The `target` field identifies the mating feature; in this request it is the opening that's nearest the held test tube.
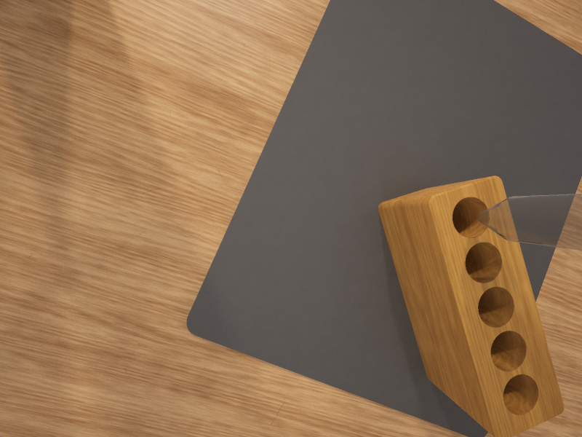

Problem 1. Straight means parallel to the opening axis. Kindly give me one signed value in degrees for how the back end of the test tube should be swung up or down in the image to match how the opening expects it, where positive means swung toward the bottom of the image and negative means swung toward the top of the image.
-3°
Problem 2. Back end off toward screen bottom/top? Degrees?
Toward screen bottom, 3°
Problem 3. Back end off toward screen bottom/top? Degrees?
Toward screen bottom, 3°
